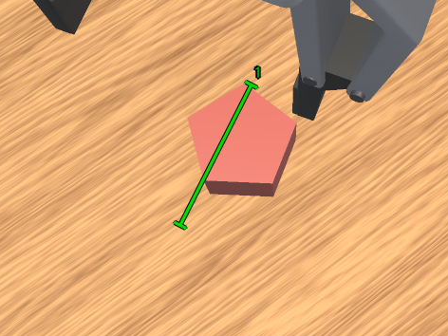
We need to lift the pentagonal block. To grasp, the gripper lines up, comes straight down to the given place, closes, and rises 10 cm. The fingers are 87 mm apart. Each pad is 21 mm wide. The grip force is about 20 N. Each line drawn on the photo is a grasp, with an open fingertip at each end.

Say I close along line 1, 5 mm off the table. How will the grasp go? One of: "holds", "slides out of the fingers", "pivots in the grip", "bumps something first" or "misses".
holds
